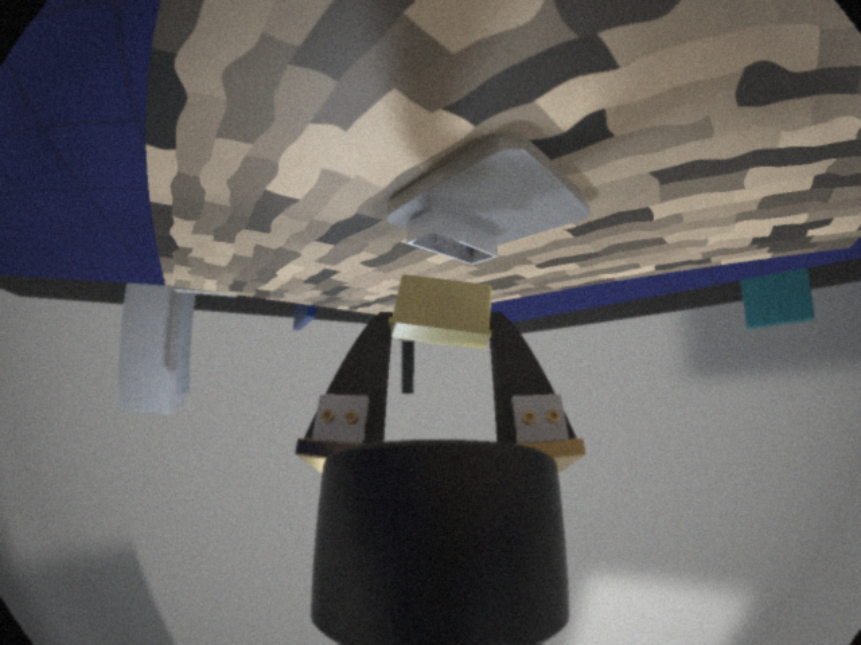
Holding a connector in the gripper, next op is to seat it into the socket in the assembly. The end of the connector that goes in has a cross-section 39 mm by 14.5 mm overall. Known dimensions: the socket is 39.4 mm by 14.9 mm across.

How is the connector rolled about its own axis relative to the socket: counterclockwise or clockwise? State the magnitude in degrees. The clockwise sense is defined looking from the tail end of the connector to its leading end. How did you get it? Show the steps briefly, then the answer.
Across its leading end, its midline runs from x=402, y=283 to x=489, y=293
Matched to the socket, that would run from x=412, y=266 to x=475, y=307
So it's rolled about 43° counterclockwise
Final answer: 43° counterclockwise

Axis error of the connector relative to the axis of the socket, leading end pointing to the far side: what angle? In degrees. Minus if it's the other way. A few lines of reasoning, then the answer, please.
If it were straight, the connector would be seen about 75° from end-on
It's seen about 57° from end-on
Its tail end leans 75 - 57 = 18° to the near side, so its leading end points to the far side
Final answer: 18

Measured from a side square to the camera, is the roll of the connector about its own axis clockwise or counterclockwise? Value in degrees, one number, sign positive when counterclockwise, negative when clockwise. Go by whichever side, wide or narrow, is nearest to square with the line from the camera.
3

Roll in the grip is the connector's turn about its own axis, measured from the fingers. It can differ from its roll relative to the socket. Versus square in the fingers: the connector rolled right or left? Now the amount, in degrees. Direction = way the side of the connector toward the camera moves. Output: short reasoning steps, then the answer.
Across its leading end, its midline runs from x=402, y=283 to x=489, y=293
Square in the fingers, that would run from x=403, y=283 to x=490, y=293
So it's rolled about 1° right
Final answer: 1° right

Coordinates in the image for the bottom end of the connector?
x=446, y=288

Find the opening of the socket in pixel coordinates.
x=454, y=249

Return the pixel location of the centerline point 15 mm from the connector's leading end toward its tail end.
x=441, y=317

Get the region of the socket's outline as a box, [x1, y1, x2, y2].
[410, 232, 494, 263]

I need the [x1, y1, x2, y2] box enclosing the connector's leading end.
[401, 273, 492, 302]

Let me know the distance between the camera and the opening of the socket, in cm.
14.8 cm

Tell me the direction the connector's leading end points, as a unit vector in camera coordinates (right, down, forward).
[0.13, -0.90, 0.43]

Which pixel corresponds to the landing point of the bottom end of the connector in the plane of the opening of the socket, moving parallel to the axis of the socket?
x=446, y=249

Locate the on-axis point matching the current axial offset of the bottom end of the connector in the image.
x=455, y=288
